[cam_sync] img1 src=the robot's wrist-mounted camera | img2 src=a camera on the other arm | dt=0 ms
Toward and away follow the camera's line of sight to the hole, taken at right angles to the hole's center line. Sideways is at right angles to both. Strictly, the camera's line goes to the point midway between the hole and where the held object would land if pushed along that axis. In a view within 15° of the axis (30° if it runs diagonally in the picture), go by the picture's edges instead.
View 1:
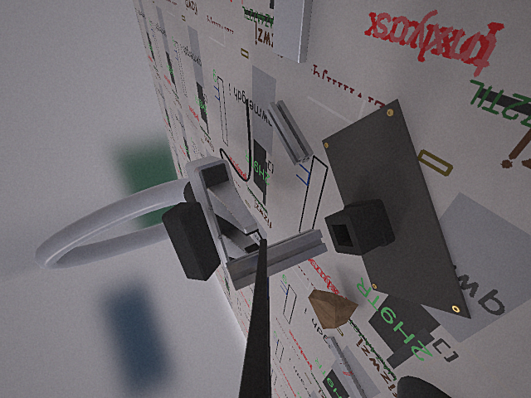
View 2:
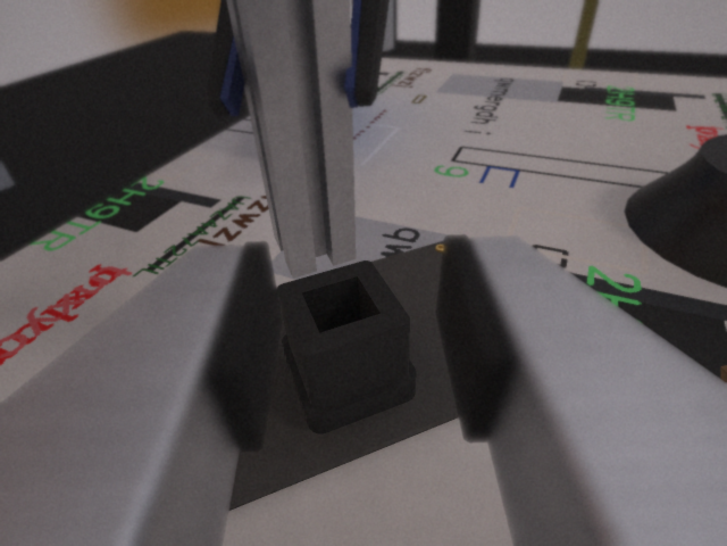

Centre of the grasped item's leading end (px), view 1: (319, 239)
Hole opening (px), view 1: (342, 235)
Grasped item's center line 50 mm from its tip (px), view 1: (250, 268)
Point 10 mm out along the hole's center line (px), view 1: (331, 240)
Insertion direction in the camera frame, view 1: [0.87, -0.32, 0.38]
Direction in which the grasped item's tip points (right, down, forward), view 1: [0.91, -0.32, 0.24]
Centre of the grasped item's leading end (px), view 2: (314, 247)
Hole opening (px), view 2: (339, 302)
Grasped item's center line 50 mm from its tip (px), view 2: (286, 8)
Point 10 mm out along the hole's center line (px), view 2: (336, 273)
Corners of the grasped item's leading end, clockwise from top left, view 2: (274, 236), (332, 220), (356, 258), (293, 278)
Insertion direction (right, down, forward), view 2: [0.05, 0.78, 0.63]
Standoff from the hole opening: 1.90 cm
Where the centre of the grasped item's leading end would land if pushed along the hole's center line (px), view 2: (322, 306)
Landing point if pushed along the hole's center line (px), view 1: (340, 229)
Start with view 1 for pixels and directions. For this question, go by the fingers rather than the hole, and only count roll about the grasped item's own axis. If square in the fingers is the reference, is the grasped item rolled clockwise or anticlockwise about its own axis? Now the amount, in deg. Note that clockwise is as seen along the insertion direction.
Anticlockwise, 30.5 degrees
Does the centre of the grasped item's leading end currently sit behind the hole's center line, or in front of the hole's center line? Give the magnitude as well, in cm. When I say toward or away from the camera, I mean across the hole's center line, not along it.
In front, 0.18 cm
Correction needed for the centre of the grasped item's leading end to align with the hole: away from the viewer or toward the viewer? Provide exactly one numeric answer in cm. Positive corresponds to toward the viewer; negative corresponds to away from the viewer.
-0.18
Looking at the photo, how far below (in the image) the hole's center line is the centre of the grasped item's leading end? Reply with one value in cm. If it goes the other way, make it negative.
-0.42
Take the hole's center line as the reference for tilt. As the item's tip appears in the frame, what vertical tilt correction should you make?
Tip tilted up
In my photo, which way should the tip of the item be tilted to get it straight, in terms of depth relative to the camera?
Away from the camera
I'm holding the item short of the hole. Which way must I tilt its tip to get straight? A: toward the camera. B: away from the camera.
B
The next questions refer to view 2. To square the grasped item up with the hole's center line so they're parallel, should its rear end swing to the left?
Yes
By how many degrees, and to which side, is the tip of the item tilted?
1.5° to the left
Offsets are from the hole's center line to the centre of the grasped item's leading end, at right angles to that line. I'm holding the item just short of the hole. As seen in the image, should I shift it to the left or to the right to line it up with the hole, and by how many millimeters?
To the right, 4.5 mm
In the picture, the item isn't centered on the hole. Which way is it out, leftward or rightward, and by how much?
Leftward, 4.5 mm
